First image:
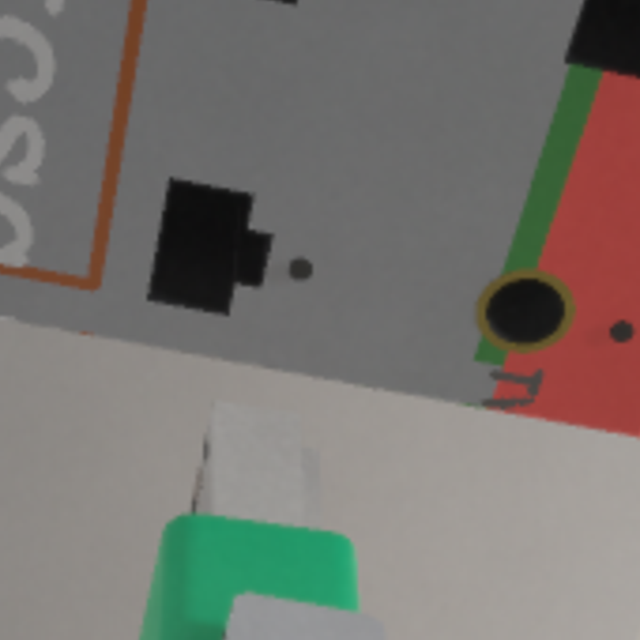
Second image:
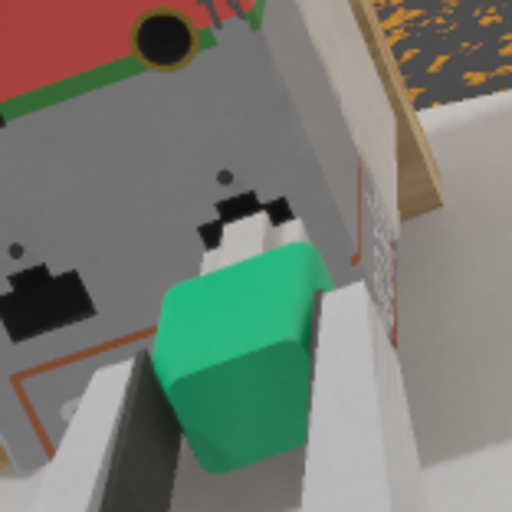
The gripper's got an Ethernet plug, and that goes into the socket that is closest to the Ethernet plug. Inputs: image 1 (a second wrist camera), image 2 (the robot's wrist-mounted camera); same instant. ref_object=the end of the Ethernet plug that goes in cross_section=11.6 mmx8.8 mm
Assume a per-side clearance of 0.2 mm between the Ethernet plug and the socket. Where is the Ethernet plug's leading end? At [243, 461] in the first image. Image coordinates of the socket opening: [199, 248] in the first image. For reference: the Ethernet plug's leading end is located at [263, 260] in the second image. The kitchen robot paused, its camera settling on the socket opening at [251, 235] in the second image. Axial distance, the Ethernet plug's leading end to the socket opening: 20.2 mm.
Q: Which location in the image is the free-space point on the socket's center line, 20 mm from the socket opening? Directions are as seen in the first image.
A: [183, 393]

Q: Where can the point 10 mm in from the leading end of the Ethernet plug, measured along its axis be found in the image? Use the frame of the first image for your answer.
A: [243, 552]

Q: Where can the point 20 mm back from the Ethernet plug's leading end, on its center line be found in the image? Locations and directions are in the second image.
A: [257, 338]

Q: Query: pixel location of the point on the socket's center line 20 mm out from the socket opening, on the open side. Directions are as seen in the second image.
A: [239, 314]

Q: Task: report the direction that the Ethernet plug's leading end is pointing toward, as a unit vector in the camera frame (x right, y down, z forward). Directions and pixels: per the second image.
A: [-0.02, -0.25, 0.97]

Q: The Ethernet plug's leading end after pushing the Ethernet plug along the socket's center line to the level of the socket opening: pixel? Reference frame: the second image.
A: [272, 184]

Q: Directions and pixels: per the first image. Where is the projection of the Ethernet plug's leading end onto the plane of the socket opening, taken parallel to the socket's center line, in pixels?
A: [253, 312]

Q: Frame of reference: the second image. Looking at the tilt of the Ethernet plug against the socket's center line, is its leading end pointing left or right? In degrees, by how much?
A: 1.2 deg left

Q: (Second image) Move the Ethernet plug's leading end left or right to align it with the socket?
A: left

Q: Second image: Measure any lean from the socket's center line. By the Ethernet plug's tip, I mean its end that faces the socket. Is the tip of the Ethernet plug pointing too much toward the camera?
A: No

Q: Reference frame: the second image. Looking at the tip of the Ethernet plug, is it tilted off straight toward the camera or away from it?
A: Away

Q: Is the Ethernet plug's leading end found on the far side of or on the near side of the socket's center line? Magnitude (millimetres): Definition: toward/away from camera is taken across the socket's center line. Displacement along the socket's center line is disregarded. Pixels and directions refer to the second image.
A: 7.3 mm to the near side
